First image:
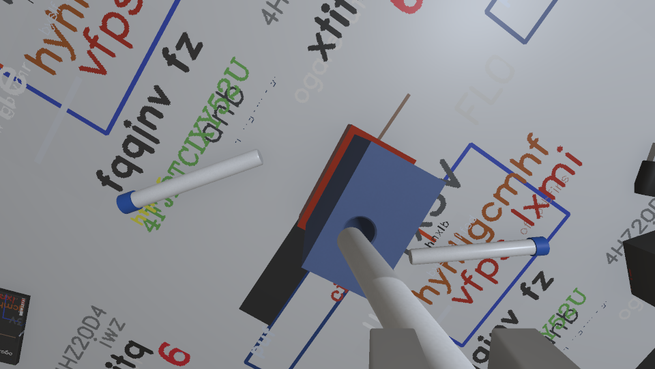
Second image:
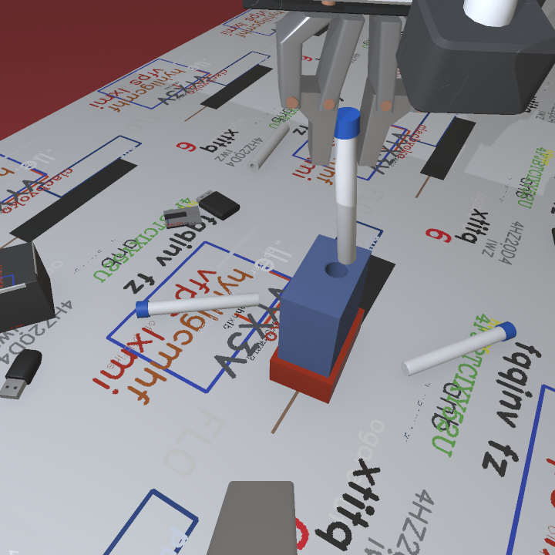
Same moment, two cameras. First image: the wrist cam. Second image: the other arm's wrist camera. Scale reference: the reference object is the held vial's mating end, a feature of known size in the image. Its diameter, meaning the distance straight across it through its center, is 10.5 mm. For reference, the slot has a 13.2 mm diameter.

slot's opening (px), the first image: [359, 232]
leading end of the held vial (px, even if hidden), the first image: [349, 239]
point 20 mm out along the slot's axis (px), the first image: [366, 252]
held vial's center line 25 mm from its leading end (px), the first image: [368, 266]
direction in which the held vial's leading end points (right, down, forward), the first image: [-0.18, -0.19, 0.97]
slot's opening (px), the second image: [336, 269]
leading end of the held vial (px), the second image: [346, 258]
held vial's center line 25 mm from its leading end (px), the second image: [346, 226]
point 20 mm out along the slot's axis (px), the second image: [340, 243]
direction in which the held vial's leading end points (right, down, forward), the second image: [0.11, 0.67, 0.74]
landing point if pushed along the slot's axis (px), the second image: [344, 269]
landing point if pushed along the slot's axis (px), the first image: [347, 231]

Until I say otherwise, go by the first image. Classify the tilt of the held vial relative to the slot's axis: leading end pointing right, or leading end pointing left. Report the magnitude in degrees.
8° left

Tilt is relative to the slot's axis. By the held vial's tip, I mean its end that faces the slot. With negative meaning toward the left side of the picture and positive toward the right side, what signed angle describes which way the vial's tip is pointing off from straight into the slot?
-8°

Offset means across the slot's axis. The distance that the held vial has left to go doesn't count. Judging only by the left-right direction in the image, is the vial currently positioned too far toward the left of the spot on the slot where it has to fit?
Yes

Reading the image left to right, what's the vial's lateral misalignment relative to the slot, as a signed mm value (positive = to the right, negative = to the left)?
-4.4 mm

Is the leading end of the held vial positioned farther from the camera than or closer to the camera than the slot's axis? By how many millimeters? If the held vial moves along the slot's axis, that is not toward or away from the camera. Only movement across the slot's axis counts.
1.9 mm closer

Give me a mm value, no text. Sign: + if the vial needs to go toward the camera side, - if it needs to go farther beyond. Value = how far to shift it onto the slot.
-1.9

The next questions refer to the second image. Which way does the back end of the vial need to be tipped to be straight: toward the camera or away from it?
The back end needs to be tipped away from the camera.
